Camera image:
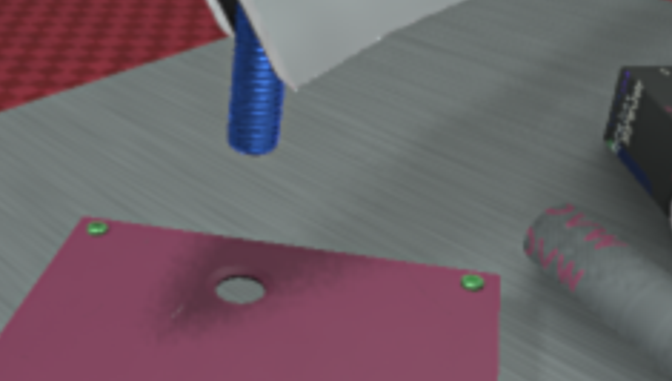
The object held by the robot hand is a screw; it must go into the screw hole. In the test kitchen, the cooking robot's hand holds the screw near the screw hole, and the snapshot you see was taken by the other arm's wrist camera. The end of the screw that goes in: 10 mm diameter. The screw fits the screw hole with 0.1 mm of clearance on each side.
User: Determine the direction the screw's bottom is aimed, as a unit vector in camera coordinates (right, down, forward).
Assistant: [-0.01, 0.77, 0.64]
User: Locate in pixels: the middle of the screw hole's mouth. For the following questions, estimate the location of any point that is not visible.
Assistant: (240, 284)
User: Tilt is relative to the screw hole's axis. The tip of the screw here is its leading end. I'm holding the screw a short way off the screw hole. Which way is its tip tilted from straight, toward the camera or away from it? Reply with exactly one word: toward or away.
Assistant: away
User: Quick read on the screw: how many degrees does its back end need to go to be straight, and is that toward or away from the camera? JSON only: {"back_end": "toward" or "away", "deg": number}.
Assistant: {"back_end": "away", "deg": 8}
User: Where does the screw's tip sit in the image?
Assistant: (252, 141)
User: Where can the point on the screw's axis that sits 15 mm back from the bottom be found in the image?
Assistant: (259, 72)
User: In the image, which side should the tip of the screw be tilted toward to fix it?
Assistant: Right
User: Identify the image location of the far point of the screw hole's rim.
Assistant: (241, 270)
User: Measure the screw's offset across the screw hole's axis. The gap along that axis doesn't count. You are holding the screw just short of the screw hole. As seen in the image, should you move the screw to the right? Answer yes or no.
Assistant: No
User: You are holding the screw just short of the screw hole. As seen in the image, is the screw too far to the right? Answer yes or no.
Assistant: Yes
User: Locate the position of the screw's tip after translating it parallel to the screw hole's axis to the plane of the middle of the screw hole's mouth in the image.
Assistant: (247, 283)
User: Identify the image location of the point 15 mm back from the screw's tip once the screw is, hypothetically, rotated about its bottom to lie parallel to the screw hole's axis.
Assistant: (254, 67)
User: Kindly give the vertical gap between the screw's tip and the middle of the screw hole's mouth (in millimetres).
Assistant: 32 mm
